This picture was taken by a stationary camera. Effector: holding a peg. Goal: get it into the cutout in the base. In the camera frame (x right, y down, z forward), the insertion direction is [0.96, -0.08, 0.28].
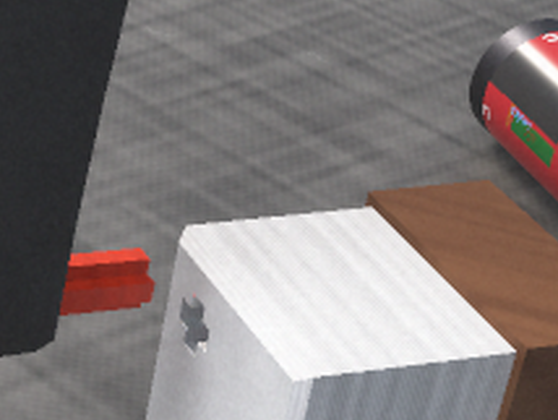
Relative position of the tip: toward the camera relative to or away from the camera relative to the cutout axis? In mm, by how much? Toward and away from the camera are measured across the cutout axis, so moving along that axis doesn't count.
Toward, 5.2 mm
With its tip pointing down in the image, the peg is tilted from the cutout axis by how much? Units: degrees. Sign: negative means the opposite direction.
0
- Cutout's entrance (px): (194, 325)
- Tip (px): (140, 277)
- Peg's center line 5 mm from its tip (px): (104, 281)
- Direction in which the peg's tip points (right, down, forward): [0.94, -0.07, 0.33]
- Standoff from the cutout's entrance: 9.1 mm
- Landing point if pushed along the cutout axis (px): (206, 270)
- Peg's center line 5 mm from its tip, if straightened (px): (103, 281)
